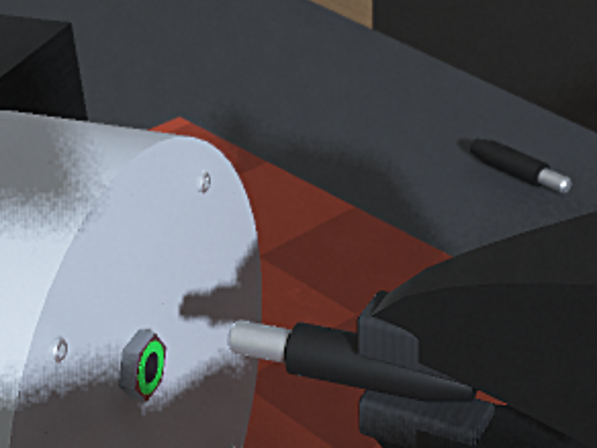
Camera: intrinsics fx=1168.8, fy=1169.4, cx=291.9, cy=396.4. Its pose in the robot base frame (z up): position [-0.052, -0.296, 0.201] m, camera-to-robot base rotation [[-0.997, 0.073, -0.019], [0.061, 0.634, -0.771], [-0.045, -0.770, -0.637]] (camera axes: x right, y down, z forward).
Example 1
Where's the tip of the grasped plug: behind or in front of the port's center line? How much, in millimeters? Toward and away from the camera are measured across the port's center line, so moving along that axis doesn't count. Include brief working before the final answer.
Leading end at (232, 335), port at (151, 367)
Gap along the axis ≈ 21.3 mm
Pushed straight in, it lands at (117, 312)
Its miss has a component of 44.1 px toward the viewer
Scale that way ≈ 2.48 px/mm
Offset = 44.1 / 2.48 = 17.8 mm
Final answer: In front, 17.8 mm
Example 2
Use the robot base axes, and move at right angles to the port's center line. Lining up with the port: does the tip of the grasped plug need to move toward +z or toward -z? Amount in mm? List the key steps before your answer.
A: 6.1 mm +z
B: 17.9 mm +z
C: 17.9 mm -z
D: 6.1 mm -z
Move toward the bottom of the picture ≈ 8.3 mm, along [0.27, 0.59, -0.76]
Move away from the viewer ≈ 17.8 mm, along [-0.31, -0.69, -0.65]
z: 8.3 × -0.76 + 17.8 × -0.65 = -17.9 mm
Final answer: C
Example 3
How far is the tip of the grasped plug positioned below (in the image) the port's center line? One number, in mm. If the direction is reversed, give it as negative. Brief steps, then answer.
Leading end at (232, 335), port at (151, 367)
Gap along the axis ≈ 21.3 mm
Pushed straight in, it lands at (117, 312)
Its miss has a component of 46.8 px toward the top of the picture
Scale that way ≈ 5.66 px/mm
Offset = 46.8 / 5.66 = 8.3 mm
Final answer: -8.3
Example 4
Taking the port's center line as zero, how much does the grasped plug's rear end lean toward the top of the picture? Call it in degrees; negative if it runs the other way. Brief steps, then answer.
Leading end at (232, 335)
30 mm back along its center line: (408, 370)
If it were straight, that would be at (408, 370)
The difference has a component of 0.0 px toward the bottom of the picture
At about 6.42 px/mm, that's 0.0 / 6.42 = 0.0 mm
Its rear end leans asin(0.0 / 30) = 0° that way
Final answer: 0
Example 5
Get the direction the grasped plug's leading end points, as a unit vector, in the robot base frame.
[0.91, -0.42, 0.00]
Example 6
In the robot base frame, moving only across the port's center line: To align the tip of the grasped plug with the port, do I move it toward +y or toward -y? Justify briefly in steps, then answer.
Move toward the bottom of the picture ≈ 8.3 mm, along [0.27, 0.59, -0.76]
Move away from the viewer ≈ 17.8 mm, along [-0.31, -0.69, -0.65]
y: 8.3 × 0.59 + 17.8 × -0.69 = -7.4 mm
Final answer: -y
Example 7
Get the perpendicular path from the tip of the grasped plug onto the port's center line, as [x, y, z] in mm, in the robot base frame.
[-3.4, -7.3, -17.9]
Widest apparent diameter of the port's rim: 33 px
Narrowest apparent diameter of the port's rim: 14 px
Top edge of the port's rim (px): (154, 351)
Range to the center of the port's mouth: 21.7 cm
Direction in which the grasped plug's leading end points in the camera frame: [-0.93, -0.20, 0.30]
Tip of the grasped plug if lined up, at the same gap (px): (257, 390)
